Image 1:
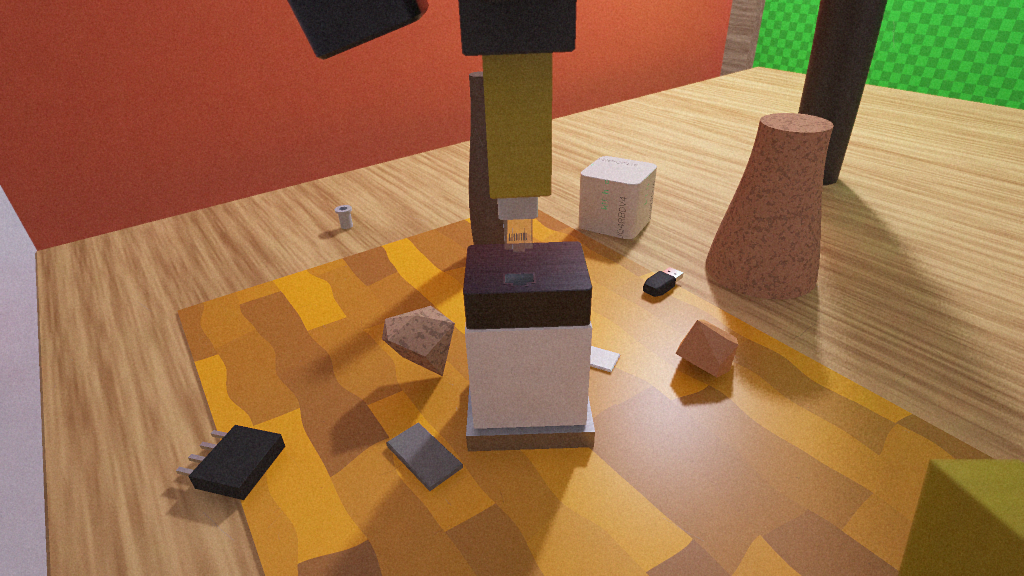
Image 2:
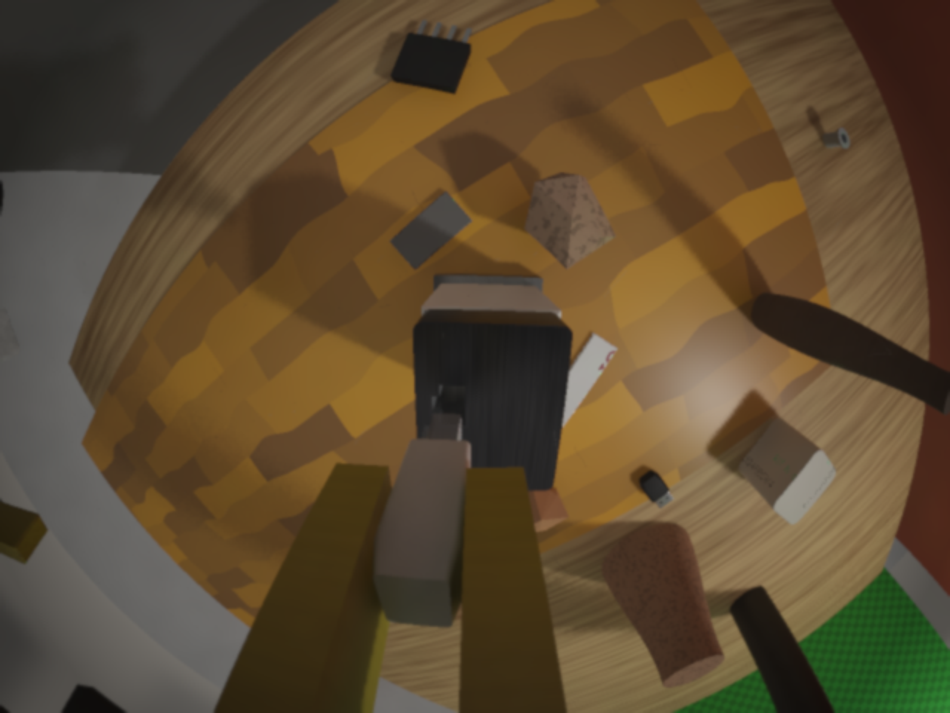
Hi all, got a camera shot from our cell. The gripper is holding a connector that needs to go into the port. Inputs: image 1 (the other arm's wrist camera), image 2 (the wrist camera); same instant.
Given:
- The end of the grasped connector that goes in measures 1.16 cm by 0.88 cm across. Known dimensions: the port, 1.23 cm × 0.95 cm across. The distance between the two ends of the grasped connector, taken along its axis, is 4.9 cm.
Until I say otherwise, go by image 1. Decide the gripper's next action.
It's lined up and straight, so slide it straight in.
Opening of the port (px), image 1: (519, 278)
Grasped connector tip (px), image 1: (518, 245)
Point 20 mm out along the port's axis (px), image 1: (518, 237)
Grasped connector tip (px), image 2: (448, 434)
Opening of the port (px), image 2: (452, 405)
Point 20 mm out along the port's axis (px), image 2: (446, 442)
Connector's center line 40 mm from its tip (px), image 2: (423, 559)
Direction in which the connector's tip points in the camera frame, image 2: [0.04, -0.31, 0.95]
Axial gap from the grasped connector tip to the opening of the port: 16.1 mm
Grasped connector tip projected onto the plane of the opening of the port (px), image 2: (452, 405)
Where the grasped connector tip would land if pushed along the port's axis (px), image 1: (519, 278)
